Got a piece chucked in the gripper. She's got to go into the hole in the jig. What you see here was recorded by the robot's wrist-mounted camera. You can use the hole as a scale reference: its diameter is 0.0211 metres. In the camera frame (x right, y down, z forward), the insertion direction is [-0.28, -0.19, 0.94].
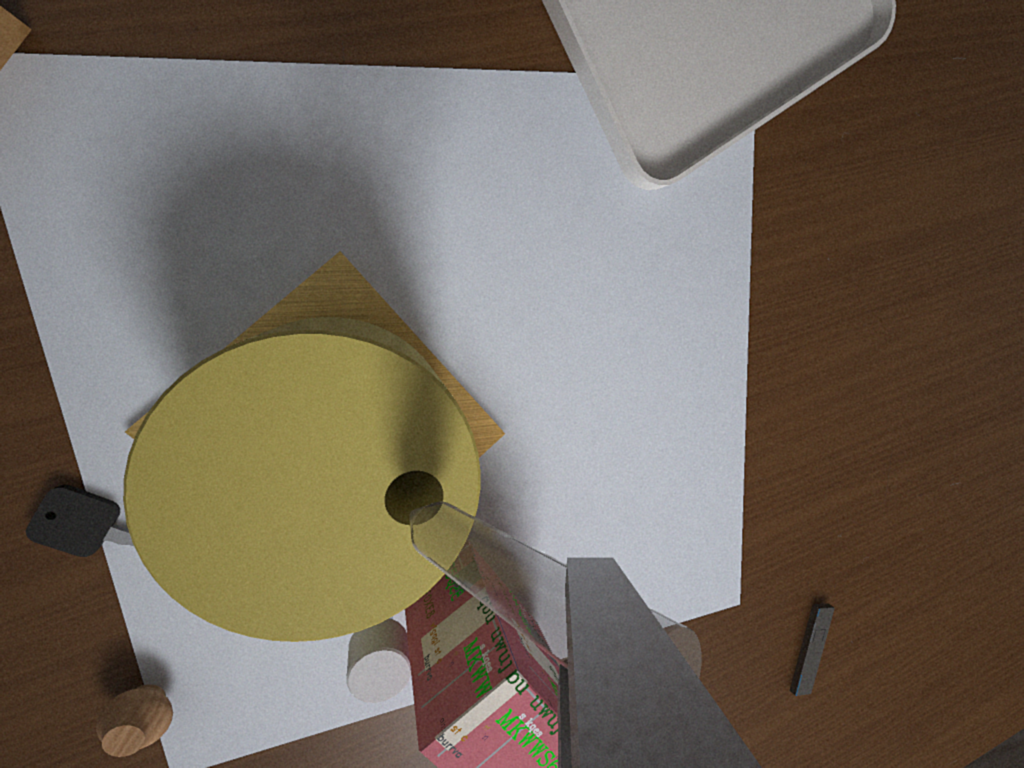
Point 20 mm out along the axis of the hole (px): (419, 524)
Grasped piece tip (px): (415, 515)
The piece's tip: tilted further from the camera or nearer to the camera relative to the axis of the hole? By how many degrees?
Further, 4°
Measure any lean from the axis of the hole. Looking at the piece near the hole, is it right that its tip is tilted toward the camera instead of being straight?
No
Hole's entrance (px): (414, 498)
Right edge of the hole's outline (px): (443, 491)
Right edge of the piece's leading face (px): (421, 513)
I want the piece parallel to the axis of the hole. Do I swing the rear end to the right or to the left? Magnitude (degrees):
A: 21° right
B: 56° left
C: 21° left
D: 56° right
C
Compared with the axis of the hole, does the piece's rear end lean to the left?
No
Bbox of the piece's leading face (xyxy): [409, 509, 421, 522]
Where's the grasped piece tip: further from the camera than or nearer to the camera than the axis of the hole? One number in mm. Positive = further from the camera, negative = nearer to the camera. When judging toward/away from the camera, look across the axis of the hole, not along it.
5.5
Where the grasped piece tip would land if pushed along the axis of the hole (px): (414, 512)
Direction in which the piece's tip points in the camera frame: [-0.59, -0.05, 0.80]
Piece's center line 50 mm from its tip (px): (493, 565)
